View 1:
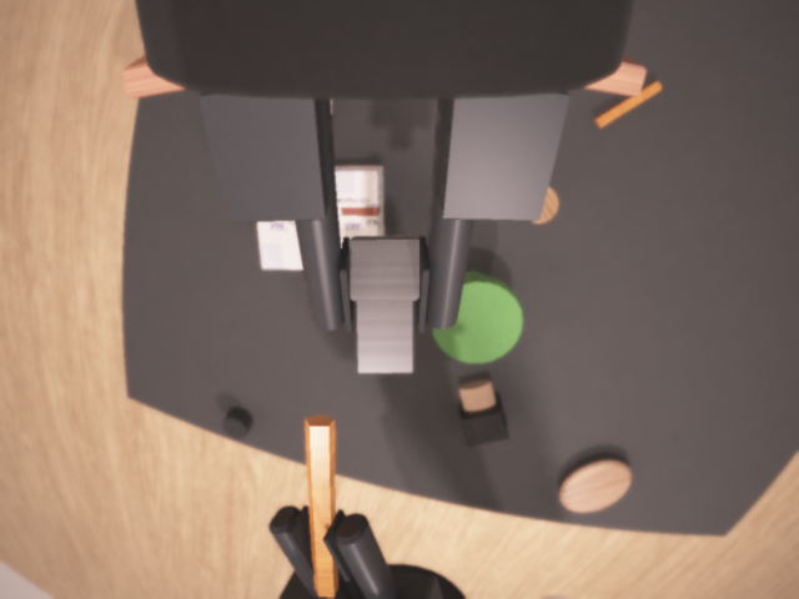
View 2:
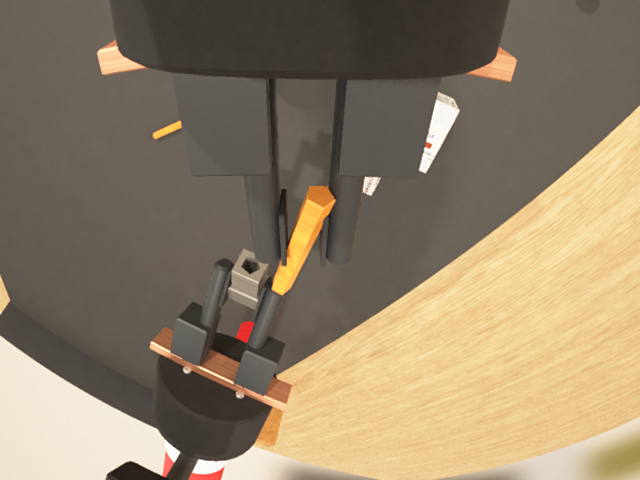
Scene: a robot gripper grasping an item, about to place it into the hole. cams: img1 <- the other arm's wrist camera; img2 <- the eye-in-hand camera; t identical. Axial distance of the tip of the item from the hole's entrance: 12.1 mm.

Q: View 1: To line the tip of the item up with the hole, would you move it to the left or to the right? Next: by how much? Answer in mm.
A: Right, 17.8 mm
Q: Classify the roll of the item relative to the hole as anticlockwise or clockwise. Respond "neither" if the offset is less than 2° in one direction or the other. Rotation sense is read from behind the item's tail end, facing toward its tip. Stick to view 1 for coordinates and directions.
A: Anticlockwise
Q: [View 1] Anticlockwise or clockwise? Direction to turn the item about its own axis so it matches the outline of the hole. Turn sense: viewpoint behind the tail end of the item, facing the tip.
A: Clockwise
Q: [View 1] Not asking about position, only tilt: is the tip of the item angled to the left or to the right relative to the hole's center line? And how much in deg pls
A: Right, 3°
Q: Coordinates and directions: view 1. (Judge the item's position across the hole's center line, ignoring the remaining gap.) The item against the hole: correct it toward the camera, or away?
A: away
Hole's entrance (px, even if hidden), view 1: (385, 365)
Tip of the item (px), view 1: (319, 420)
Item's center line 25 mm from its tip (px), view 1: (321, 498)
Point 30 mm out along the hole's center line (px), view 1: (386, 462)
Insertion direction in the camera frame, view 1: [0.00, -0.99, -0.16]
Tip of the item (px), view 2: (280, 286)
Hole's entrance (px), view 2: (250, 265)
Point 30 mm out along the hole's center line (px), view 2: (254, 231)
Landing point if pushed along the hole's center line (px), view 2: (277, 296)
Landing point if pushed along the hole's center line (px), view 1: (317, 376)
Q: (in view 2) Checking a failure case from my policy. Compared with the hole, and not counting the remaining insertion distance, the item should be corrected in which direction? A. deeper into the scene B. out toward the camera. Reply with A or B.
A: A
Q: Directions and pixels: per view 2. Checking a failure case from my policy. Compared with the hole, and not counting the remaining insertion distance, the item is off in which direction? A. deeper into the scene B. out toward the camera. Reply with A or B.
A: B
